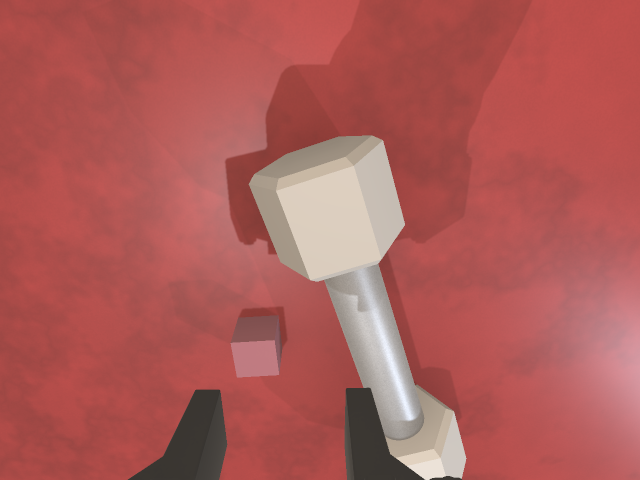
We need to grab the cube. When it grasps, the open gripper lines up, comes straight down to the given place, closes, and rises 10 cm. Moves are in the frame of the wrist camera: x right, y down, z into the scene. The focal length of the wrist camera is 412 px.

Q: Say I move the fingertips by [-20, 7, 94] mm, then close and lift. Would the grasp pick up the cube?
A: Yes.

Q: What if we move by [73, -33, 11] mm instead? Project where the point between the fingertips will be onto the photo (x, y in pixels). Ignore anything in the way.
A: [511, 302]

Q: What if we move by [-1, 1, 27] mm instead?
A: [288, 388]

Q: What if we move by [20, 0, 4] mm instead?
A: [352, 412]
